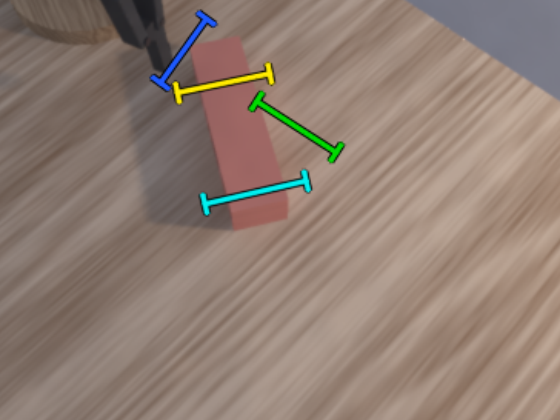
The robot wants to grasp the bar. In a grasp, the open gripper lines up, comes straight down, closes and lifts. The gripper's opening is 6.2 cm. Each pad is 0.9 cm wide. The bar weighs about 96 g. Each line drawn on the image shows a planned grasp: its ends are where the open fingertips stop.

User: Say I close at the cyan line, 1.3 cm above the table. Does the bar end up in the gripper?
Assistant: Yes
